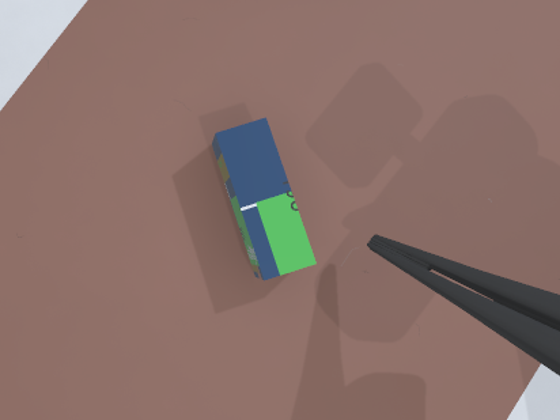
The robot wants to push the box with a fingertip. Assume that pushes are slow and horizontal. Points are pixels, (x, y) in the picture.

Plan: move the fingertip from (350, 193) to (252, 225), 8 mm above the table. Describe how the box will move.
It slides, and turns clockwise by about 30° (seen from above).
